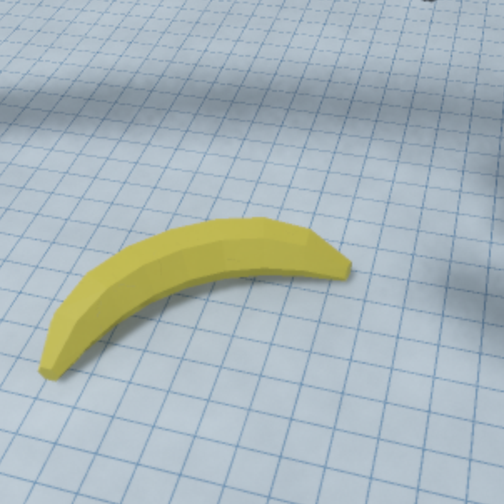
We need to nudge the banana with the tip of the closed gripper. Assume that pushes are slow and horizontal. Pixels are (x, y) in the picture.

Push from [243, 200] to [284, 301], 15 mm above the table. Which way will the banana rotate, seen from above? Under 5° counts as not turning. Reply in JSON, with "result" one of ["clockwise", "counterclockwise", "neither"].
{"result": "clockwise"}
